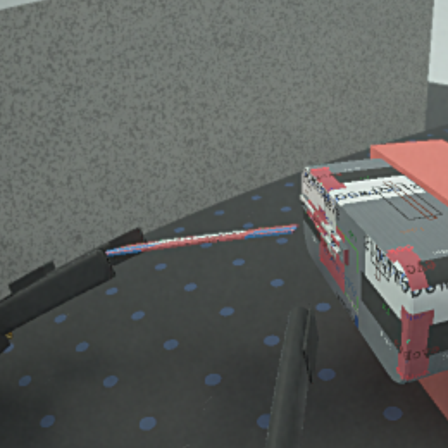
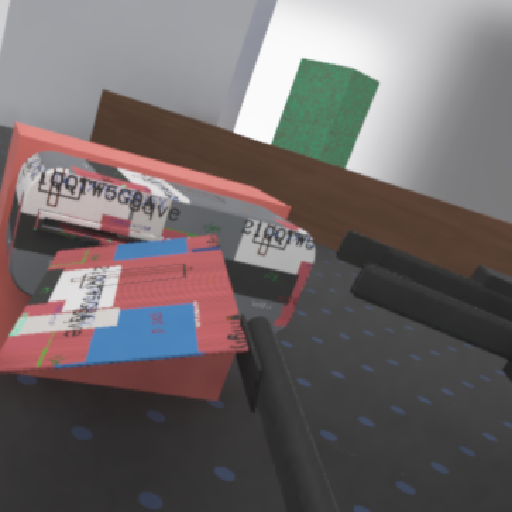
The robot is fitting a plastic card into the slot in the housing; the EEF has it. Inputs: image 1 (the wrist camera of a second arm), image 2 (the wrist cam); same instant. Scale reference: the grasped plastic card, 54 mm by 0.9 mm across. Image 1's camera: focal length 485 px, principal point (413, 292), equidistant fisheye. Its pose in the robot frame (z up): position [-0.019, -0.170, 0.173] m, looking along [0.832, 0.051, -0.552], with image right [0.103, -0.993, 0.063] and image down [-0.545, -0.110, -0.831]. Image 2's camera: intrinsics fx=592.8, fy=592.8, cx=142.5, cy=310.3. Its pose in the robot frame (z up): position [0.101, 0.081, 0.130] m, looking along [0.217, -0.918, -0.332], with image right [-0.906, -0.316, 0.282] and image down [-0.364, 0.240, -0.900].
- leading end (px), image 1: (296, 228)
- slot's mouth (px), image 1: (319, 226)
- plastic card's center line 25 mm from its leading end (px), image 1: (238, 234)
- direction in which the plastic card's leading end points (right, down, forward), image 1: [0.98, -0.11, 0.18]
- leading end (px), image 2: (136, 243)
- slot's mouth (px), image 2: (120, 239)
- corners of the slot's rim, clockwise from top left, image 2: (44, 218), (192, 251), (190, 258), (42, 225)
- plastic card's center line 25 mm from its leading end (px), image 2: (132, 267)
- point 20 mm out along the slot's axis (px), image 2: (133, 257)
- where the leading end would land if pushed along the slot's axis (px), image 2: (129, 234)
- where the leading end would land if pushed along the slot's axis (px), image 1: (321, 223)

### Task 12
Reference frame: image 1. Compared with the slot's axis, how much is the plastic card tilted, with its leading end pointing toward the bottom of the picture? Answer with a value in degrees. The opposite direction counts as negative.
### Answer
+4

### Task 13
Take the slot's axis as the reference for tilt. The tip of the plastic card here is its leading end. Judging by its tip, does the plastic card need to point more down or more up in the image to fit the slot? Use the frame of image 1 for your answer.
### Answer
up

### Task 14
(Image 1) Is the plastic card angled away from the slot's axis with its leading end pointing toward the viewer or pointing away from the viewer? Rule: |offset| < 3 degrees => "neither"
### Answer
toward

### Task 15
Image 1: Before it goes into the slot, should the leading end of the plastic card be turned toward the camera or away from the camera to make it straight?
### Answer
away

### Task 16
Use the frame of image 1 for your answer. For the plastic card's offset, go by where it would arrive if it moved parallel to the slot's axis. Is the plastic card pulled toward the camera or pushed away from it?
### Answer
pulled

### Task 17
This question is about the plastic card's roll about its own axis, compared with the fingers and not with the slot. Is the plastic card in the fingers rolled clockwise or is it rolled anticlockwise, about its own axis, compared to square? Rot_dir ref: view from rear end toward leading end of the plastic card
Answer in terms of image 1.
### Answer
anticlockwise

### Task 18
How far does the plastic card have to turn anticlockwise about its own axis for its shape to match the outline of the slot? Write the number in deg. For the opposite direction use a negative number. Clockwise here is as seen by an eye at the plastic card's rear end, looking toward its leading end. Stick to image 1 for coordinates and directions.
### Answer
-24

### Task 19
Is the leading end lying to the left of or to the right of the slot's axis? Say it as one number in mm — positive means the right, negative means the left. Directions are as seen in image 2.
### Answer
+3.3
